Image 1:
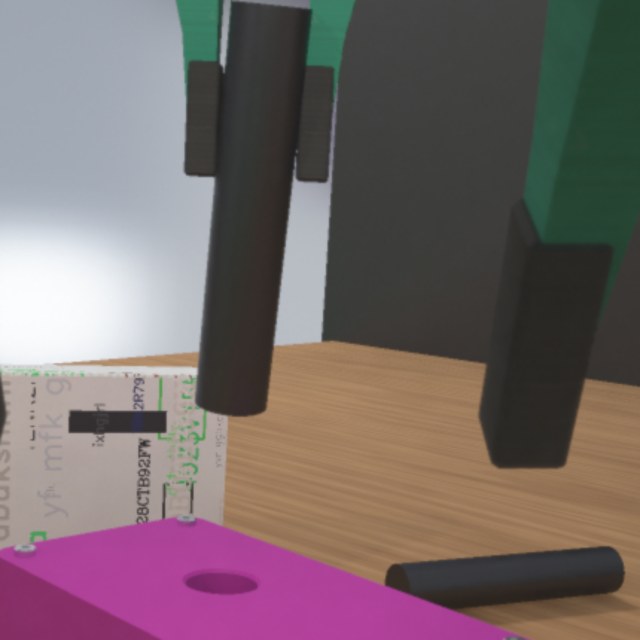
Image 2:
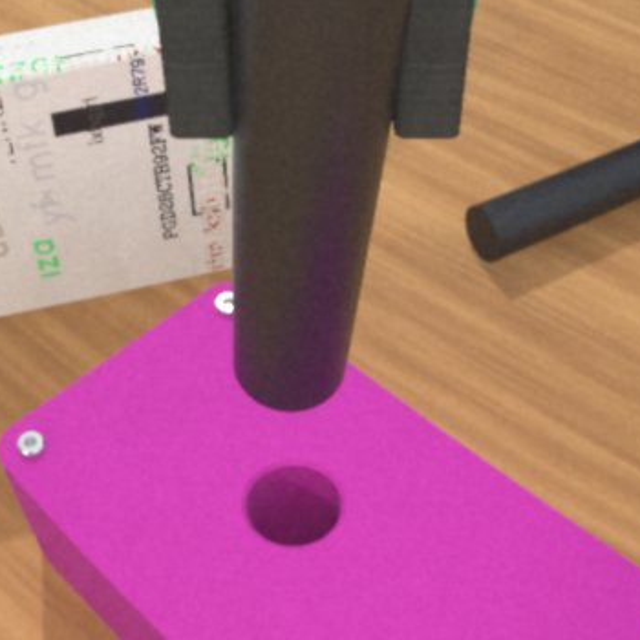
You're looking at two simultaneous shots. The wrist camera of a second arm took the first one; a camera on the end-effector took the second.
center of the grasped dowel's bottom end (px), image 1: [230, 403]
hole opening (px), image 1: [221, 581]
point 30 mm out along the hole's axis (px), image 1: [229, 427]
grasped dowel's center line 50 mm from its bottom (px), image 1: [259, 126]
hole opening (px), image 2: [293, 502]
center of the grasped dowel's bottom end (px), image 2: [289, 361]
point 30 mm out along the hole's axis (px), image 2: [289, 383]
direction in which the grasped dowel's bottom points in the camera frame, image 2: [-0.06, 0.68, 0.73]
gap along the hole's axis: 34.5 mm
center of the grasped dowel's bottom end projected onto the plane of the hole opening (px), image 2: [294, 503]
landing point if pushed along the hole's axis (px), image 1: [222, 581]
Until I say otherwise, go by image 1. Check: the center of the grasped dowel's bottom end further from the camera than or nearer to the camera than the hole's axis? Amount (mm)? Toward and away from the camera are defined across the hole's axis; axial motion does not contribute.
nearer, 0.1 mm
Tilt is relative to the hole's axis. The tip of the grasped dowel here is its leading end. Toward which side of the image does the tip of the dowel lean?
Left
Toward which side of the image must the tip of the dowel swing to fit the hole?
Right
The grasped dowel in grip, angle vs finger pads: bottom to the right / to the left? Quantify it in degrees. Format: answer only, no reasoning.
left, 3.7 degrees
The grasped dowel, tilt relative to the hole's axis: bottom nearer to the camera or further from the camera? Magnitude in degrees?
further, 9.2 degrees
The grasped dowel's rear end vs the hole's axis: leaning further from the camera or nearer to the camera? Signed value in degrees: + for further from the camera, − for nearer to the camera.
-9.2
